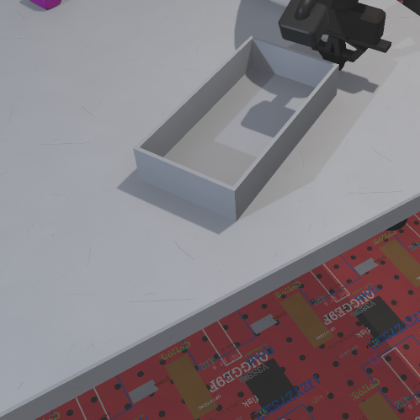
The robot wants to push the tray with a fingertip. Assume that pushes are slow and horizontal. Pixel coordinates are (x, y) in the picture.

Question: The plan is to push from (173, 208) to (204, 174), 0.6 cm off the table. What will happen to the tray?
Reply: It slides along with almost no turn.
